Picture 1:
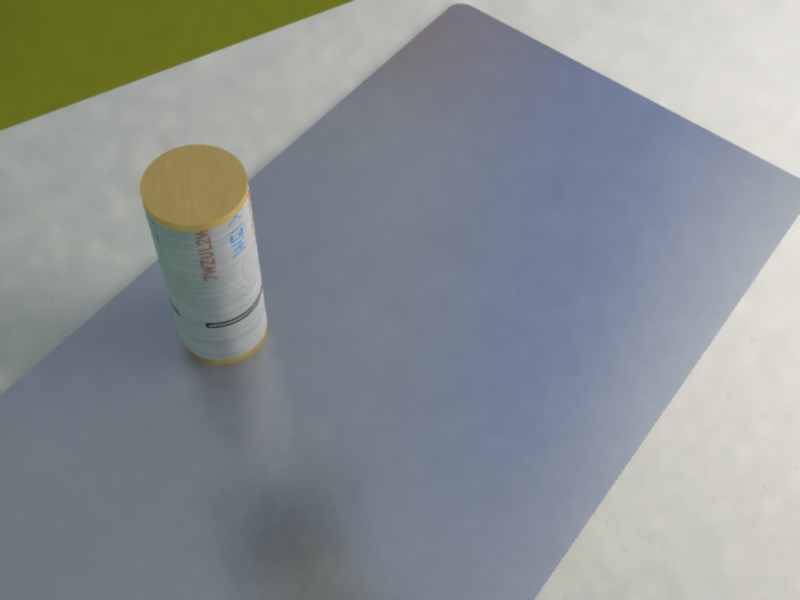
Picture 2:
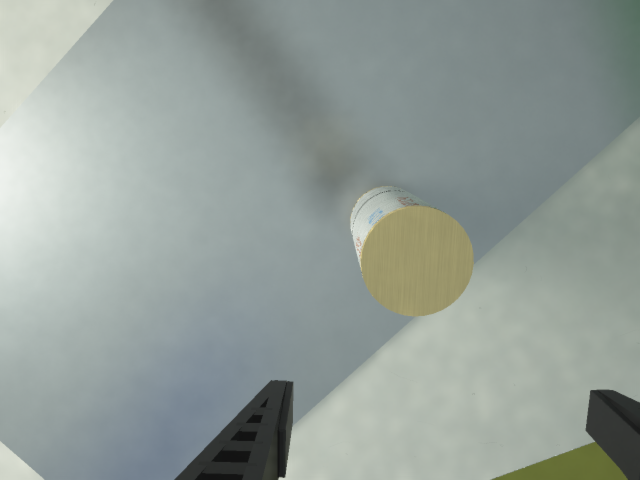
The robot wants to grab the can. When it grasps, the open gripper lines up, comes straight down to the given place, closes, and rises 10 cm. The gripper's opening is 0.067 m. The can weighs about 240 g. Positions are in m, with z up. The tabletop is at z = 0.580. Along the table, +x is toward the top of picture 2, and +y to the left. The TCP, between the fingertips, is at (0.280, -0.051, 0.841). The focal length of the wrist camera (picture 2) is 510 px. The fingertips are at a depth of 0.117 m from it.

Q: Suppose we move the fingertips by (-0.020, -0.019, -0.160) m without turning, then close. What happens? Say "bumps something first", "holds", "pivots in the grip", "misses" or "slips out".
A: slips out

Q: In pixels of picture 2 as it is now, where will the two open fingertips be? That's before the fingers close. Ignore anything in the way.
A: (350, 293) and (473, 296)

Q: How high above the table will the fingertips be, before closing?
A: 0.101 m

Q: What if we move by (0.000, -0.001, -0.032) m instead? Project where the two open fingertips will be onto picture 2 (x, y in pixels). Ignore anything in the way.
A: (303, 348) and (535, 354)

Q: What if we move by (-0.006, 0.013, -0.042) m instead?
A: (262, 353) and (476, 359)

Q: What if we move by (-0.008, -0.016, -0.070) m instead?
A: (352, 329) and (535, 334)

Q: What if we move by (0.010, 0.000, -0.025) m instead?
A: (299, 322) and (545, 329)

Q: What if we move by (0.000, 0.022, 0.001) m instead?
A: (197, 402) and (491, 411)
